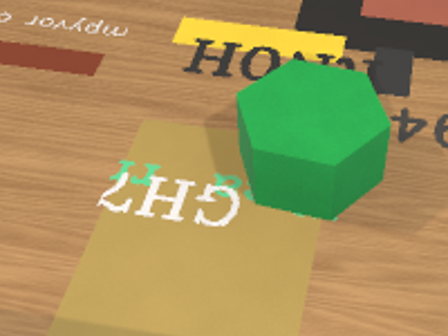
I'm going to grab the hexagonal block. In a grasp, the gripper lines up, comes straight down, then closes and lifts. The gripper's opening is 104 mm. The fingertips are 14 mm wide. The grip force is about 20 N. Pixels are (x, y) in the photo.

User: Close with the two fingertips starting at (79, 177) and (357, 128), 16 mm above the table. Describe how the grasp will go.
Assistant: A finger hits the hexagonal block on the way in.
